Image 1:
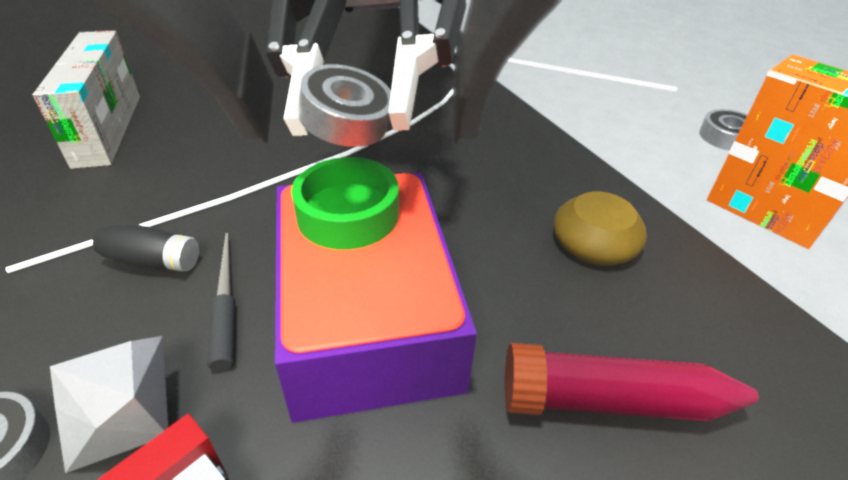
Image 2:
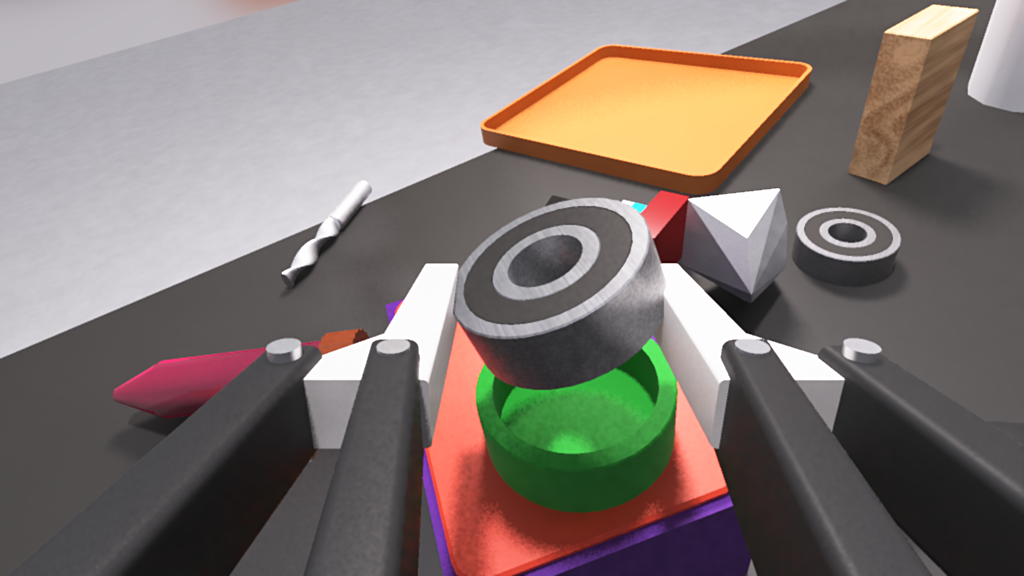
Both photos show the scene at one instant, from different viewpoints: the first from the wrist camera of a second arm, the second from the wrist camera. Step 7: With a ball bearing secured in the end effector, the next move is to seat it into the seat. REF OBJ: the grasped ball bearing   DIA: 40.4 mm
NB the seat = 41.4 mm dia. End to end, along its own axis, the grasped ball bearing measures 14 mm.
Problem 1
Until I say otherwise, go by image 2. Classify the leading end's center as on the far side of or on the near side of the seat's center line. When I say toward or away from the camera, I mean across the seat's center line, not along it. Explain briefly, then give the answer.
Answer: Image 2: leading end at (569, 311), seat at (573, 382)
Image 1: leading end at (342, 117), seat at (345, 186)
Let g be the gap along the axis, d the offset away from image 2's camera, and s the offset to the right in image 2
s ≈ 0.7 mm
In image 2 it looks 14.2 mm out along the axis: 0.65 g + 0.76 d = 14.2
In image 1 it looks 30.3 mm out along the axis: 0.8 g - 0.57 d + 0.16 s = 30.3
Solving: g = 31.7 mm, d = -8.4 mm
Answer: near side

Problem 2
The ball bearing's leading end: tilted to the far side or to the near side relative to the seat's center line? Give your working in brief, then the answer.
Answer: Leading end at (569, 311)
10 mm back along its center line: (551, 275)
If it were straight, that would be at (565, 273)
The difference has a component of 1.3 px to the far side
At about 3.23 px/mm, that's 1.3 / 3.23 = 0.4 mm
Its top leans asin(0.4 / 10) = 2° that way, so its leading end points to the near side
Answer: near side
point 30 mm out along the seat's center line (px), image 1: (340, 130)
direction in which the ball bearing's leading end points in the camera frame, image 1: [-0.28, 0.67, 0.69]
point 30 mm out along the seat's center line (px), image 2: (563, 291)
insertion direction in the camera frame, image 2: [0.14, 0.76, 0.63]
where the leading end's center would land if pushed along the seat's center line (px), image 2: (579, 408)
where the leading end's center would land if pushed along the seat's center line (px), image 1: (347, 175)
